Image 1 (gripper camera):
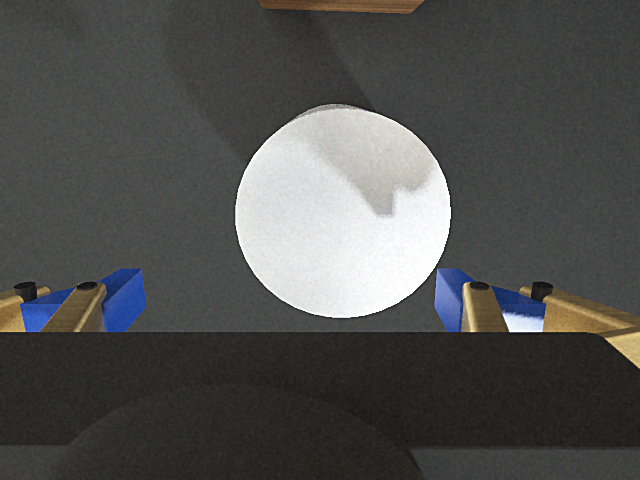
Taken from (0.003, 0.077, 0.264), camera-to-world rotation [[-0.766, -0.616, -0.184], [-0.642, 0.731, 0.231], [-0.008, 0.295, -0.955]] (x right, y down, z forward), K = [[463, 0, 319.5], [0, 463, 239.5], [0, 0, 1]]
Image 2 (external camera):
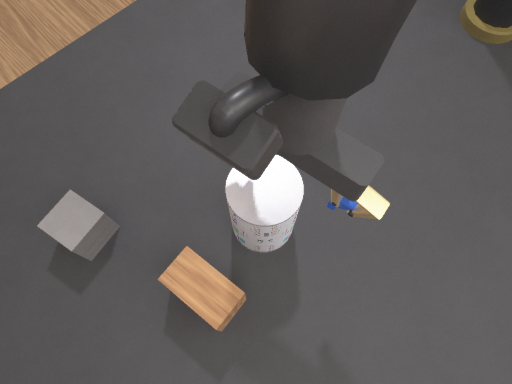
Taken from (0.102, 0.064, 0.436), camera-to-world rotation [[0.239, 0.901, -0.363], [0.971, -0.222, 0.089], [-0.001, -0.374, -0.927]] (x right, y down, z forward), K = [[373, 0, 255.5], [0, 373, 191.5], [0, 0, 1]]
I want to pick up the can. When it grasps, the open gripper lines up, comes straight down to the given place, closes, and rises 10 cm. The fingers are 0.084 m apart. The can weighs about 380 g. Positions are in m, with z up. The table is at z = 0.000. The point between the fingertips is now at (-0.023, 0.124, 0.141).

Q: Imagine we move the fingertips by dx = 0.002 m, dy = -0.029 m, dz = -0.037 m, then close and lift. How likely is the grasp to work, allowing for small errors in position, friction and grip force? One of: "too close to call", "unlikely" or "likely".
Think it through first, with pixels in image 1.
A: Open fingertips: (224, 183) and (465, 183)
Their height above the table: 0.104 m
Way in: clear.
The fingers overlap it by 0.006 m from their tips.
Width at the pads: 0.072 m
Once gripped, the pads press on it about 10° from head-on.
Weight: about 380 g
Center of mass: (338, 189), 0.012 m horizontally from the middle of where it's gripped
The pads can hold that.
Answer: likely

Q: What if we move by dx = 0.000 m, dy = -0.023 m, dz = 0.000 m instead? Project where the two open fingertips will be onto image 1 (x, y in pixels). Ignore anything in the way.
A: (190, 229) and (494, 229)

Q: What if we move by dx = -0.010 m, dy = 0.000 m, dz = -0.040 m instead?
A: (206, 262) and (431, 262)
